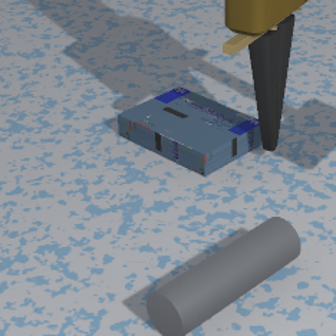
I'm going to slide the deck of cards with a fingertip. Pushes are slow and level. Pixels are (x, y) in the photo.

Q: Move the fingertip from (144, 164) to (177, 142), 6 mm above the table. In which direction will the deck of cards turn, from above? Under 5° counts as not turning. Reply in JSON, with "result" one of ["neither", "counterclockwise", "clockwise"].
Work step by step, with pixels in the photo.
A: In the photo, it goes mostly right.
The center of mass is at (191, 128).
The push's line passes through the center of mass.
Pushing right, through the center of mass, slides it with almost no turn.
Answer: {"result": "neither"}
